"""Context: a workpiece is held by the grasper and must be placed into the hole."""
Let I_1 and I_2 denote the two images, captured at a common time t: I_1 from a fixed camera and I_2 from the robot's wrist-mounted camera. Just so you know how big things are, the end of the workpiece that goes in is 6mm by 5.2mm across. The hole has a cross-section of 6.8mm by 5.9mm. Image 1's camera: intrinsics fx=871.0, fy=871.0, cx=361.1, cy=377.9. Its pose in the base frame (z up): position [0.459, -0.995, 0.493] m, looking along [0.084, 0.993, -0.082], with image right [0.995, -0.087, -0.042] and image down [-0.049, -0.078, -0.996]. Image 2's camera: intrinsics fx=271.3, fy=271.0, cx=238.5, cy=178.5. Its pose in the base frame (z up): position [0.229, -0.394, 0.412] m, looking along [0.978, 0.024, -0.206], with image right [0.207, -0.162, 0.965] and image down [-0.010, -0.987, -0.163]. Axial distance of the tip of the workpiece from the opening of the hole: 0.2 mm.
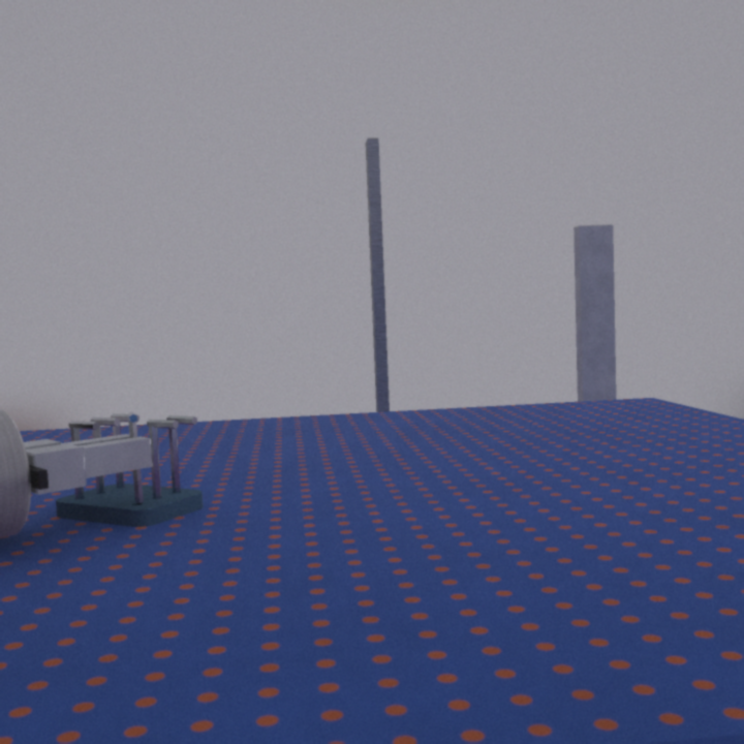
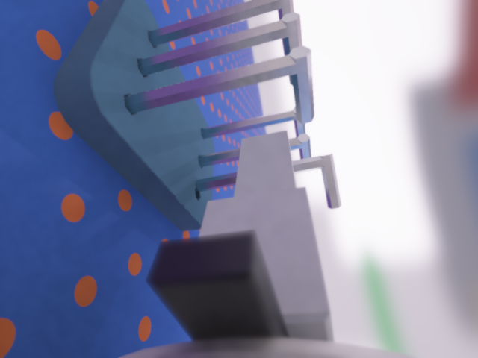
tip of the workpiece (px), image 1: (139, 502)
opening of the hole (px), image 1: (137, 504)
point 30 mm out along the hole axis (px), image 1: (134, 461)
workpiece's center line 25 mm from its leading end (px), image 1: (136, 466)
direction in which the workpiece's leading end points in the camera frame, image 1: [0.07, 1.00, 0.06]
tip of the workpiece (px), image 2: (198, 186)
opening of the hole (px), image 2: (197, 193)
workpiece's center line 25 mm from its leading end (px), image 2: (247, 176)
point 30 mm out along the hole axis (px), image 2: (259, 183)
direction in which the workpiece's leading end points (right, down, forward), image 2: [-0.95, 0.19, 0.23]
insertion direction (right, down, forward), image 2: [-0.96, 0.16, 0.21]
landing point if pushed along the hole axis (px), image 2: (197, 186)
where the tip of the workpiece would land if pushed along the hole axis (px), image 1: (139, 503)
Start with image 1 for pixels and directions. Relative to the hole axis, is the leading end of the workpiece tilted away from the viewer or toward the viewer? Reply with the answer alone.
toward
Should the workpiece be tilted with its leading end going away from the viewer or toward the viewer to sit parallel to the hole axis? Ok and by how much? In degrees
2° away
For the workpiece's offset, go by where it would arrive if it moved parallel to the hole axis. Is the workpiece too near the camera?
No
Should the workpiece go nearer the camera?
Yes
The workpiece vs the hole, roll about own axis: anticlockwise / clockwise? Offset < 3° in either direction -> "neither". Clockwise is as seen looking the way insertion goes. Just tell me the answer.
anticlockwise
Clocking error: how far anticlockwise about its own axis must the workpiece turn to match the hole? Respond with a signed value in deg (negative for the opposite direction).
-18
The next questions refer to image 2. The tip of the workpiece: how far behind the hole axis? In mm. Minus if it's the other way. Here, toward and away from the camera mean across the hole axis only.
+1.1
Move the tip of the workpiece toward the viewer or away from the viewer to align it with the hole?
toward
